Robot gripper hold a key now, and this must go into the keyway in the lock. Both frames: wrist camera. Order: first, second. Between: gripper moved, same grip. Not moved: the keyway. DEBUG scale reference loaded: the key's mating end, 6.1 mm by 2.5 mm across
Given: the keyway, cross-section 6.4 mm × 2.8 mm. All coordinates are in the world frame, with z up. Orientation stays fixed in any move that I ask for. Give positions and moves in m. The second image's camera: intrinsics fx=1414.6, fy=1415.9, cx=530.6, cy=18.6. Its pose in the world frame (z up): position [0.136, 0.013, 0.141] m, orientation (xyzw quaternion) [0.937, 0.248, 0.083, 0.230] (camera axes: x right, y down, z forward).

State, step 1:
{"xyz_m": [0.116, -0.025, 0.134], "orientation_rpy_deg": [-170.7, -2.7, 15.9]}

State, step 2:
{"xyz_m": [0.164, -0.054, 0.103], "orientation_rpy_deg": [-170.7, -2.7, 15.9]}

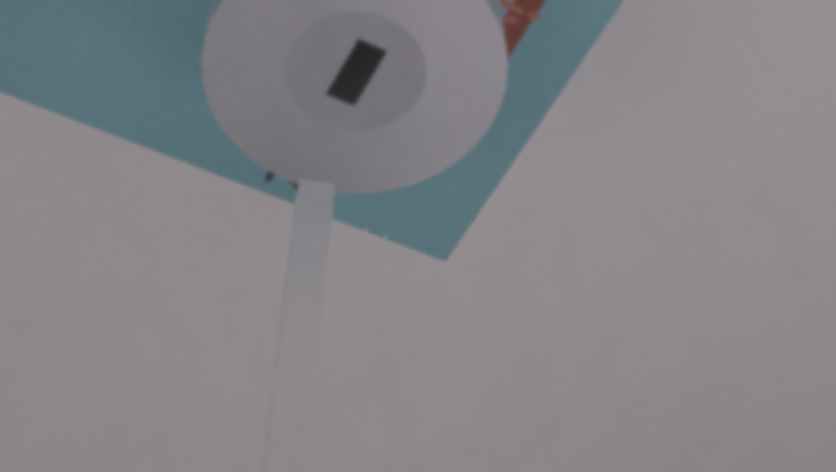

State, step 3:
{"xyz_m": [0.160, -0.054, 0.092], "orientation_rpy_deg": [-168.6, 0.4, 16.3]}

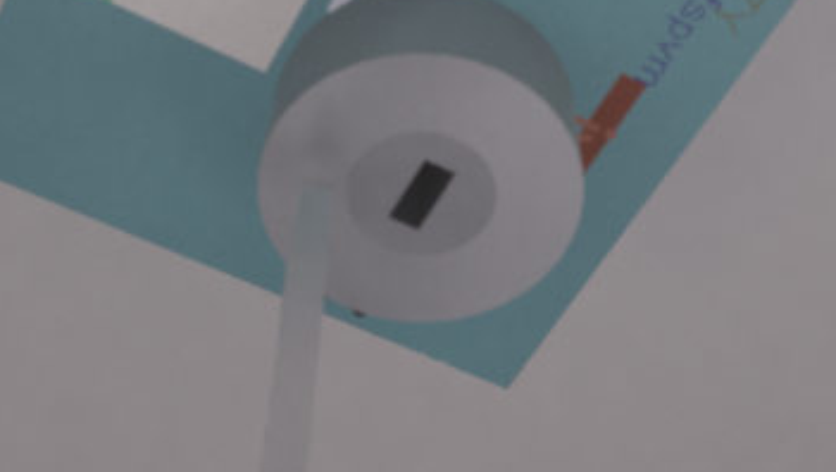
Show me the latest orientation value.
[-168.6, 0.4, 16.3]
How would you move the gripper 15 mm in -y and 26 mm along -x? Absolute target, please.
[0.134, -0.069, 0.092]
